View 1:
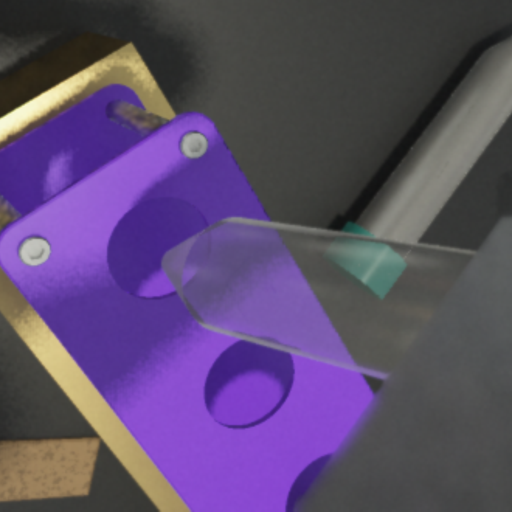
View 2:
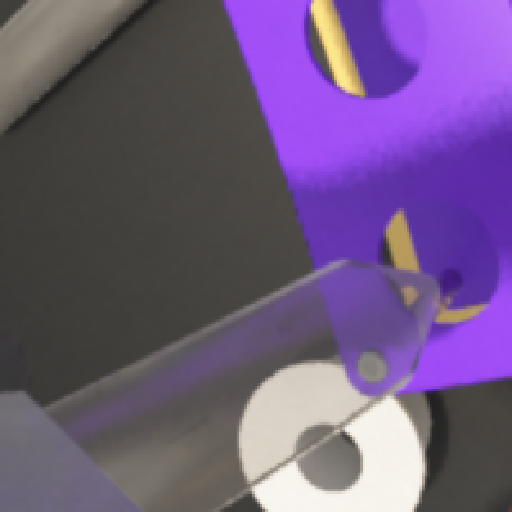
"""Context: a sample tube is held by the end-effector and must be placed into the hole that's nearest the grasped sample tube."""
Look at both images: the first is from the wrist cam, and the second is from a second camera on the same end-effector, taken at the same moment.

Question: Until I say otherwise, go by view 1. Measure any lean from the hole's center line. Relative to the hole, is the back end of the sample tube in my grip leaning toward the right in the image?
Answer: Yes
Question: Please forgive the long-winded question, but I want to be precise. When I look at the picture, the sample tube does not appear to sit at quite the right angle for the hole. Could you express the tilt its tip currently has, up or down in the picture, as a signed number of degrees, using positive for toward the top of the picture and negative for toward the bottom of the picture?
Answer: -5°
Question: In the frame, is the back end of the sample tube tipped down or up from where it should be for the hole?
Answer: up
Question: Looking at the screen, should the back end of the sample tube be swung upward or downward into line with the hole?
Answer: downward
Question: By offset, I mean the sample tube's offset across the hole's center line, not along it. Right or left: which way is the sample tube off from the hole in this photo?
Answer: It's off to the left.
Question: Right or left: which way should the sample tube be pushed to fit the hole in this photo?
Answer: It should be pushed to the right.
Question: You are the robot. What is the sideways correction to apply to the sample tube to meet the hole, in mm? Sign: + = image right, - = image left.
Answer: +1 mm
